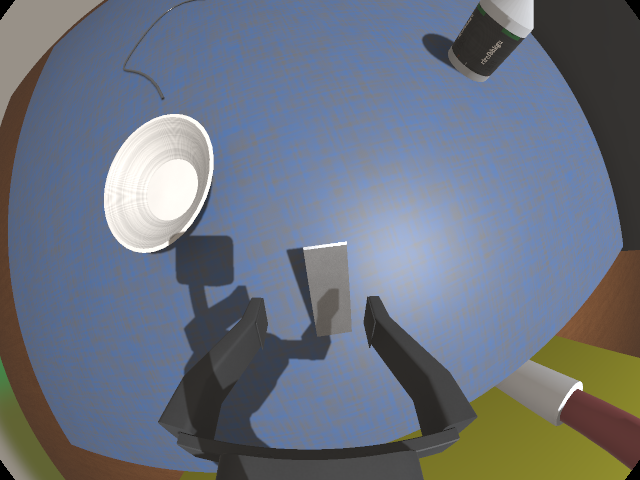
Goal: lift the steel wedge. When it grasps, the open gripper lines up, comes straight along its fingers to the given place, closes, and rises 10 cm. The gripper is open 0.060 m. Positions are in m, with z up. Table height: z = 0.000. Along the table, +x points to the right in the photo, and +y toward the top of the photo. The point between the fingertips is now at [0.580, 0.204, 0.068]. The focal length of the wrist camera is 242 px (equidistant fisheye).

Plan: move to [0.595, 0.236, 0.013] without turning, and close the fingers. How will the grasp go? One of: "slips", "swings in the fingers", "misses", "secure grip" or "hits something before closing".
secure grip

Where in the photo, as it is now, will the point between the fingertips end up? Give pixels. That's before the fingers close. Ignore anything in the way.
[334, 258]

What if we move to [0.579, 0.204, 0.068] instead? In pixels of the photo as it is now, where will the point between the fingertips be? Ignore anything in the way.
[315, 311]

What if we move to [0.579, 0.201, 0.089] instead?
[314, 326]

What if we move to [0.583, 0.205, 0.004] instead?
[319, 293]

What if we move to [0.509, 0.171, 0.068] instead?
[209, 354]

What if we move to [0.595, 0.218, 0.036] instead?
[336, 283]

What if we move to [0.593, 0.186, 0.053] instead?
[335, 332]

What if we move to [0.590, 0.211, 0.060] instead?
[332, 298]

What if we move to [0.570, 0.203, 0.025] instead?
[303, 300]
